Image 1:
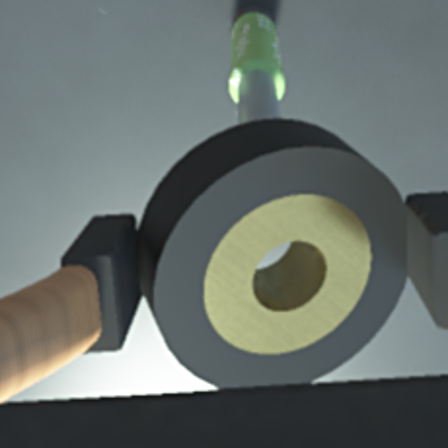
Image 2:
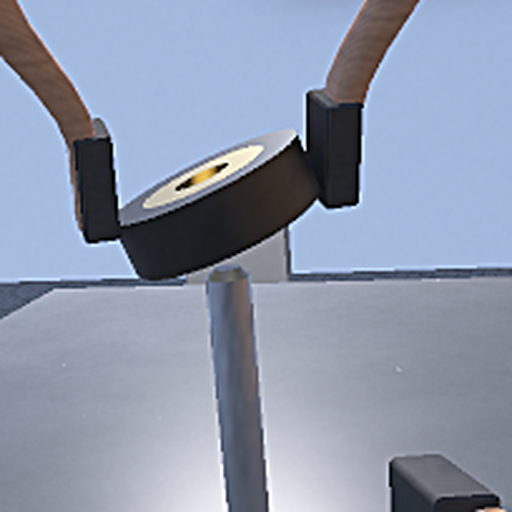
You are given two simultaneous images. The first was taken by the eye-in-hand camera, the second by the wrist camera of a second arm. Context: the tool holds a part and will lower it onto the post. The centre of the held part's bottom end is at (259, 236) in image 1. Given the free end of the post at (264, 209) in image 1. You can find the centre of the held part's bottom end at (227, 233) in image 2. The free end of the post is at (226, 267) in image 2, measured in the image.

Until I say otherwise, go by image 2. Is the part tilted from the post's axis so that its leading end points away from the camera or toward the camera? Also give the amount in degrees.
Away, 3 degrees

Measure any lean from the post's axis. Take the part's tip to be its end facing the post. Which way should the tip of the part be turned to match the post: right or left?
Left

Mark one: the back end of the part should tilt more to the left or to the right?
right

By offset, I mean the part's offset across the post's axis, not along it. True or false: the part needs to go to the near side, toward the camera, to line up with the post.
True

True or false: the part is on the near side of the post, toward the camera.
False

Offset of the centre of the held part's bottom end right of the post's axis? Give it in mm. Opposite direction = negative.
1

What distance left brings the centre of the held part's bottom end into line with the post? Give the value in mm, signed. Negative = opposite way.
1

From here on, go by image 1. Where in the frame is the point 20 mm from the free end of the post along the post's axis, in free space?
(267, 273)

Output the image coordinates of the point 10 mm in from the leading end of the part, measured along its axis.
(282, 267)

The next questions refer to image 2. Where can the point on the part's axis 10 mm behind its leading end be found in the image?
(207, 190)

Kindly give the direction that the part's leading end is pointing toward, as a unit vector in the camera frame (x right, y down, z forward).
[0.44, 0.84, 0.32]

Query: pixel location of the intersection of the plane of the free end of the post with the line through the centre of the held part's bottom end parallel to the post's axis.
(230, 265)

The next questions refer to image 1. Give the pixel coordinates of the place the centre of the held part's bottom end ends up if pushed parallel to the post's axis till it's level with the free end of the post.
(258, 216)
